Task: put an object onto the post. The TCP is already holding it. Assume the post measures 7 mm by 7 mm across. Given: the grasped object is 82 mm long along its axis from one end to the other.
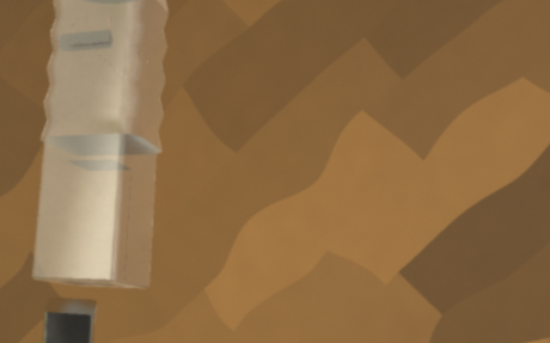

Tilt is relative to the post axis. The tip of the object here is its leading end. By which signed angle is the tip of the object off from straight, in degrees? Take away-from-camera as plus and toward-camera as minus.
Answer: -19°
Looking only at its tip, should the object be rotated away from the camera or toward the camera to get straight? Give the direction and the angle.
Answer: Away from the camera, 19°
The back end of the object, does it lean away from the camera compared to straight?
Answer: Yes
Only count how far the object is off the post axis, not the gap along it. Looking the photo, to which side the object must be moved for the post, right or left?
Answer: Left
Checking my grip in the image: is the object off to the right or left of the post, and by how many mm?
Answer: Right, 2.7 mm
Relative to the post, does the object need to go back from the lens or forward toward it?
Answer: Back from the lens, 1.9 mm.
